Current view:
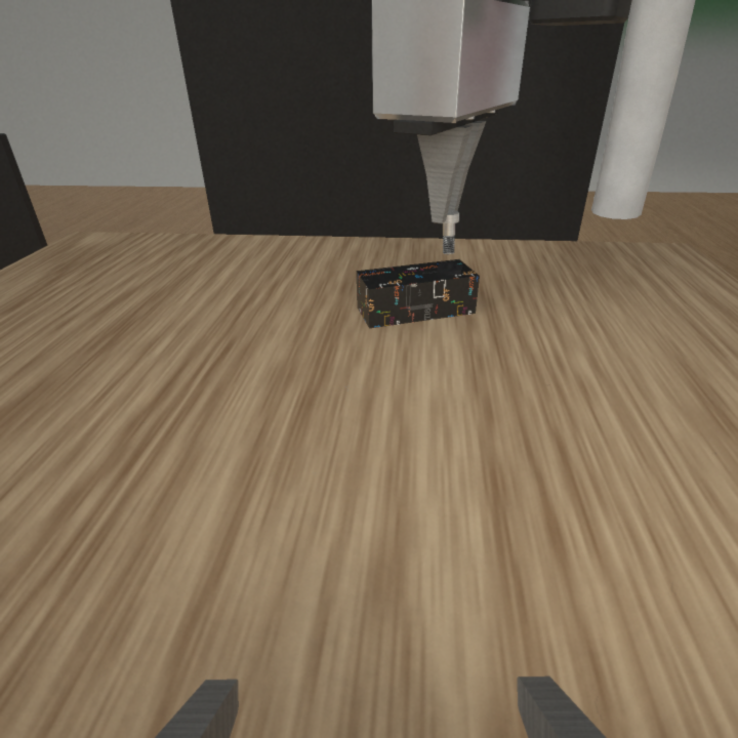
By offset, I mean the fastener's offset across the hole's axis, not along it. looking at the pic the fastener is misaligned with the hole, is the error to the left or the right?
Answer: to the left

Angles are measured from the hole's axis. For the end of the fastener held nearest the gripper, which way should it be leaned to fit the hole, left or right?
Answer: right

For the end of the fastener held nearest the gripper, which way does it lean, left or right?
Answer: left

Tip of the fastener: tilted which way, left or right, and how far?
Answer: 3° to the right
